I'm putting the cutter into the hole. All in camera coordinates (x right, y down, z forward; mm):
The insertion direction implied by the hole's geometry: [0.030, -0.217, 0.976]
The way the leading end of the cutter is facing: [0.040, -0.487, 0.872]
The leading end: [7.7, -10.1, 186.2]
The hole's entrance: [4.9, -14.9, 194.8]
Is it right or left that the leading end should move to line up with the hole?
left

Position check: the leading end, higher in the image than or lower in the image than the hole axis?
lower

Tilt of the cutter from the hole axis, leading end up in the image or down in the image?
up

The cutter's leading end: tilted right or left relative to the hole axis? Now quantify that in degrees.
right, 1°
